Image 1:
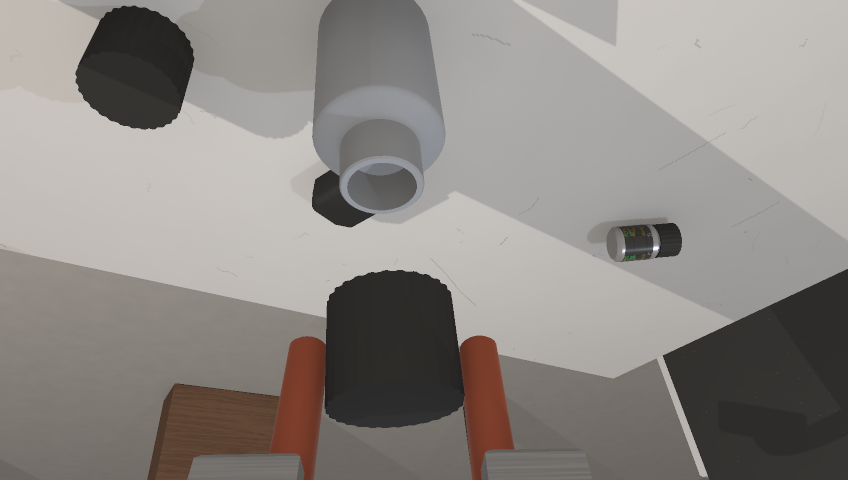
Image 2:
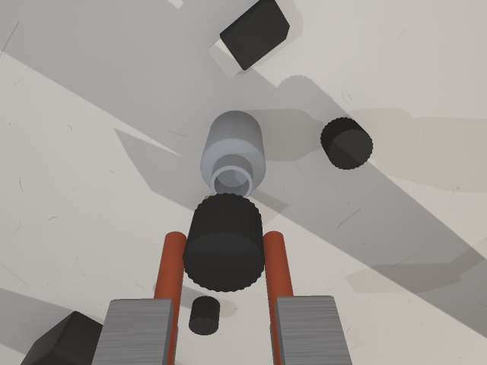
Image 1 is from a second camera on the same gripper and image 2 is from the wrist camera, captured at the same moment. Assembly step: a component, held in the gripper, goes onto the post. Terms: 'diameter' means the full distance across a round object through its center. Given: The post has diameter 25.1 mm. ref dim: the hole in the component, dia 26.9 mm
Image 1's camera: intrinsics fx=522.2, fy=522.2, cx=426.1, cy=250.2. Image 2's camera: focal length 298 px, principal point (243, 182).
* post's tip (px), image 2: (231, 185)

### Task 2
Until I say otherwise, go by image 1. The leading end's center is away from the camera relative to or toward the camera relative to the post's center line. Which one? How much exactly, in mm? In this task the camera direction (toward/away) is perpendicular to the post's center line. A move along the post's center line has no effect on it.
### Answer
away, 3 mm
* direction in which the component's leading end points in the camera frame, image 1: [-0.09, -0.82, 0.57]
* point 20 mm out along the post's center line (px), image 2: (230, 204)

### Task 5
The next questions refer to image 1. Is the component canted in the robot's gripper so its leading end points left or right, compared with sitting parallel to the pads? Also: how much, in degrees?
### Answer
left, 3°
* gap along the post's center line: 38 mm
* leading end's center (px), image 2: (227, 221)
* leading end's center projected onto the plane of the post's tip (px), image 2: (230, 181)
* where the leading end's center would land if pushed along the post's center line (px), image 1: (384, 194)
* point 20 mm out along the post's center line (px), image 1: (385, 242)
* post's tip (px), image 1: (382, 187)
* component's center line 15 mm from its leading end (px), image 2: (225, 243)
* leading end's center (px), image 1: (390, 303)

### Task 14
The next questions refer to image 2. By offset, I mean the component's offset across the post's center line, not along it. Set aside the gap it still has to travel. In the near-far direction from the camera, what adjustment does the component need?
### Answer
Move it farther from the camera.
